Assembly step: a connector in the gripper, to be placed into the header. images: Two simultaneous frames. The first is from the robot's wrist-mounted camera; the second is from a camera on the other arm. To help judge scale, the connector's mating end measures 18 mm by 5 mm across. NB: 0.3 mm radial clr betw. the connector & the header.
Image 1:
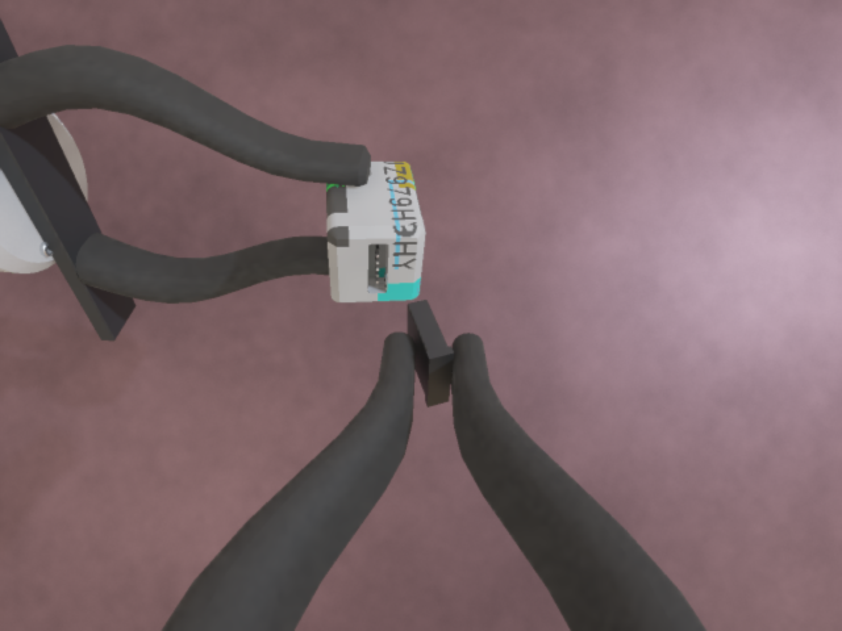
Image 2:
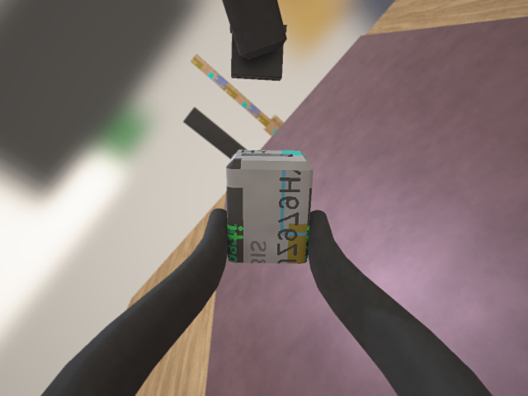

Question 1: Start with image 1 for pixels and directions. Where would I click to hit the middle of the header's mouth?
(378, 269)
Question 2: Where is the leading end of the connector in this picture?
(416, 325)
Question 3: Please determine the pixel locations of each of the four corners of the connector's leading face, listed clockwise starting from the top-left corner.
(406, 302), (427, 298), (425, 345), (407, 349)
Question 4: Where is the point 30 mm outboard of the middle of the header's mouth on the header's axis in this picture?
(387, 350)
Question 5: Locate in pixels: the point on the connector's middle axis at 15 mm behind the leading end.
(436, 373)
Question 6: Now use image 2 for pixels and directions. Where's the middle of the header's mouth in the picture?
(267, 154)
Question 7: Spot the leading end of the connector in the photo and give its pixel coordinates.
(256, 78)
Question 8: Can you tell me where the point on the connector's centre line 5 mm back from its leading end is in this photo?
(256, 63)
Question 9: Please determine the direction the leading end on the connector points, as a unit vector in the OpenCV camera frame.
[-0.04, 0.99, 0.13]
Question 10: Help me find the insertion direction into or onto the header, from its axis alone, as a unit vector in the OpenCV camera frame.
[-0.02, 0.95, 0.30]
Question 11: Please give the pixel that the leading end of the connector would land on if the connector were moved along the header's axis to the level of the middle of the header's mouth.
(255, 151)
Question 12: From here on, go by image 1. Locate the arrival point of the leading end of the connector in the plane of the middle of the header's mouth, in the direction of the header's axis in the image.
(404, 257)
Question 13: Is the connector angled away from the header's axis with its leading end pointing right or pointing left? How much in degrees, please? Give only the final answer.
left, 9.9°
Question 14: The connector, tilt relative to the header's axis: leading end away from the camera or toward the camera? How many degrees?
toward, 2.8°
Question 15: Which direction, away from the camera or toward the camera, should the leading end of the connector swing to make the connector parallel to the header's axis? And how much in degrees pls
away, 2.8°
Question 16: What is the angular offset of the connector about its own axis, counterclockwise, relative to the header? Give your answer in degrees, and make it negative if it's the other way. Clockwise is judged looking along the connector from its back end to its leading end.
+4.3
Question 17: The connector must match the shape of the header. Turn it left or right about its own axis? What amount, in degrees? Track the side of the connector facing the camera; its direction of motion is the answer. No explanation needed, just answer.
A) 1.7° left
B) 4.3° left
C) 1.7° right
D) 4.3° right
D
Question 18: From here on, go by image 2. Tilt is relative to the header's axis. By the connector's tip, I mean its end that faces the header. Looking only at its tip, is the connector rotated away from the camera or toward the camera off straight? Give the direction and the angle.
Toward the camera, 10.2°
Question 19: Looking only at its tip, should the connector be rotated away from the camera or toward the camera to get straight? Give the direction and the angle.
Away from the camera, 10.2°
